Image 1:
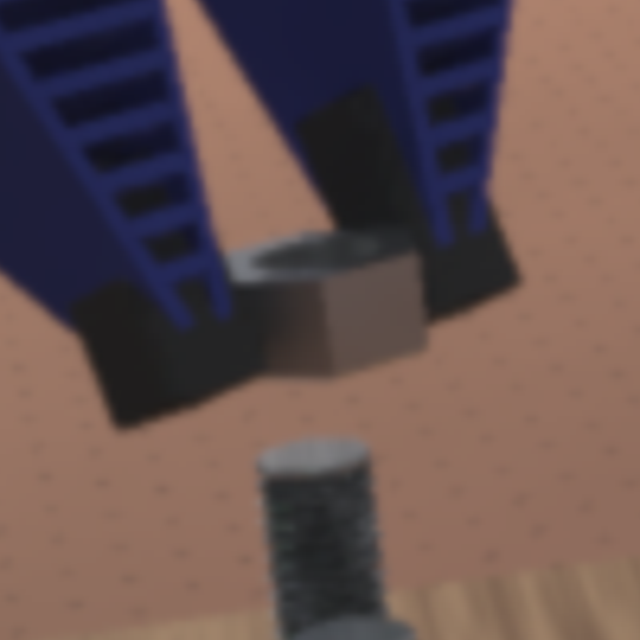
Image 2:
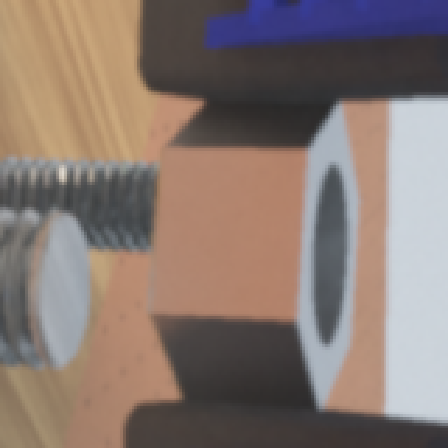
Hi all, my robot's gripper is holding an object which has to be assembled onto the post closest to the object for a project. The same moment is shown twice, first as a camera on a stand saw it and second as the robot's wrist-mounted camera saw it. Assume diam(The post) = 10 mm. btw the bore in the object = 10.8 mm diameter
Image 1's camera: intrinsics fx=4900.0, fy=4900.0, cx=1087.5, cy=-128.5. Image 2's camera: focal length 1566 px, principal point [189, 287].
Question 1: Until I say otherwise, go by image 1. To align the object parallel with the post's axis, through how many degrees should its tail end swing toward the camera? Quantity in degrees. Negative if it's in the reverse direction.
1
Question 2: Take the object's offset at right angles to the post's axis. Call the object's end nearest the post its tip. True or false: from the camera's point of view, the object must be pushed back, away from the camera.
False
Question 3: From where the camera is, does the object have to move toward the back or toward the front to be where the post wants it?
front
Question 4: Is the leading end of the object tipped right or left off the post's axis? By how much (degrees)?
Right, 1 degree
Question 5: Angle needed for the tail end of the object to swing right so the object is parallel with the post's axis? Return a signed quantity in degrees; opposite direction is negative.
1
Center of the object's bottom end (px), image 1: [328, 353]
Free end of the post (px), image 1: [312, 453]
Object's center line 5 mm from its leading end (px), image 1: [321, 294]
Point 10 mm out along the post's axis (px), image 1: [299, 337]
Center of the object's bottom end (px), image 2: [191, 249]
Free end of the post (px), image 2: [66, 291]
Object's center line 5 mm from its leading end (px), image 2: [272, 253]
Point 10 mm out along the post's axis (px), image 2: [224, 298]
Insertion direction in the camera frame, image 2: [-0.97, -0.04, 0.26]
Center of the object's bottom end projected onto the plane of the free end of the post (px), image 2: [68, 245]
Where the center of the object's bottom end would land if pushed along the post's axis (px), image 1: [338, 444]
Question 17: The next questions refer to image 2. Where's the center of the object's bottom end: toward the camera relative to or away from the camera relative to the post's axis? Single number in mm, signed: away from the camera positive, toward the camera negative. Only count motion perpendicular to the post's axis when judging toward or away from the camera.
-0.1
